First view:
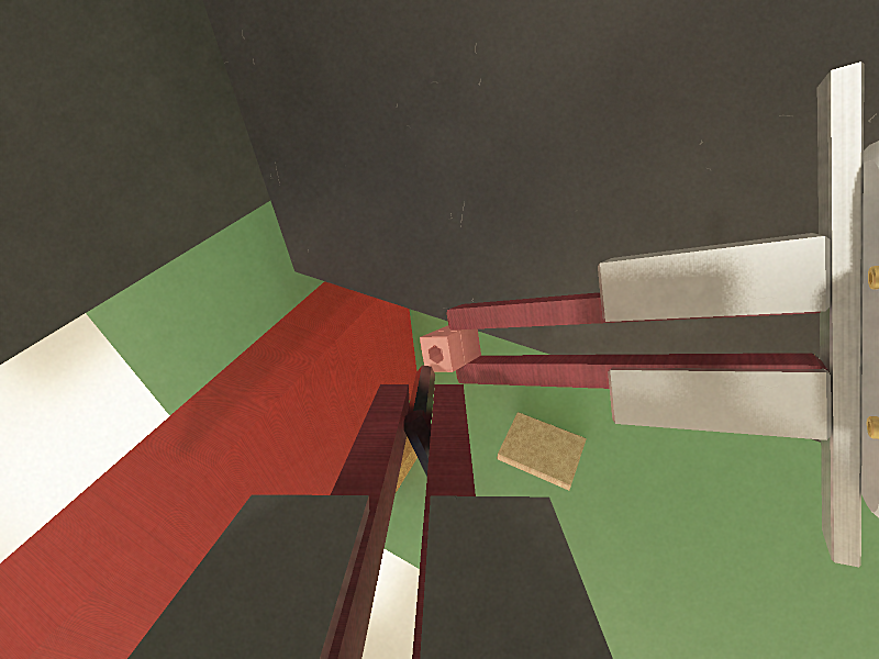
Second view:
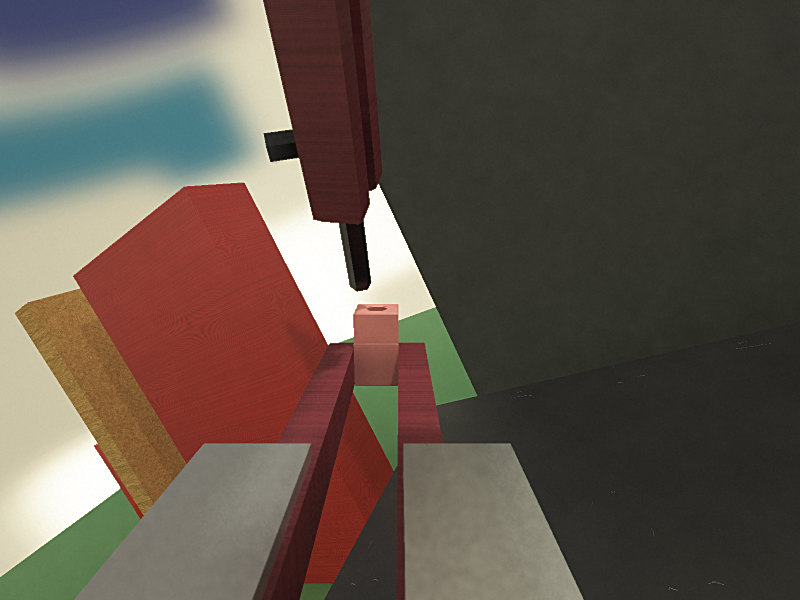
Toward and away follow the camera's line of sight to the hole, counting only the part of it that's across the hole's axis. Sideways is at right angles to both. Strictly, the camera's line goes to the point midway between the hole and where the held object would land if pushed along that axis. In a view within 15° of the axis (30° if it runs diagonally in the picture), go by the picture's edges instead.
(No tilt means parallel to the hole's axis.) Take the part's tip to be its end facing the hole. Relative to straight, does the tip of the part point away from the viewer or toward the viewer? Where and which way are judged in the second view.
away
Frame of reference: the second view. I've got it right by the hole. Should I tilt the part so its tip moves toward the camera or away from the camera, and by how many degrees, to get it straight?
Tip toward the camera, 32°
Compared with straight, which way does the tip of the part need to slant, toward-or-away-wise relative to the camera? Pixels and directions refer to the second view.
Toward the camera
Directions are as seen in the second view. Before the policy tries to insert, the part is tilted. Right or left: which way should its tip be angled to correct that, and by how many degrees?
Left, 5 degrees
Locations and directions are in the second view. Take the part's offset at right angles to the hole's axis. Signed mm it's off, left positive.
5.0 mm
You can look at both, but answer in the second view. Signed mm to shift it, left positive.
-5.0 mm
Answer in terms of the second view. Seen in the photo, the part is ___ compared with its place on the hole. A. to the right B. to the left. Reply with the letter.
B
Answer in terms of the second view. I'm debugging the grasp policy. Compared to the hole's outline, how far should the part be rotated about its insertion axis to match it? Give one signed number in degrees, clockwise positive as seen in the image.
14°
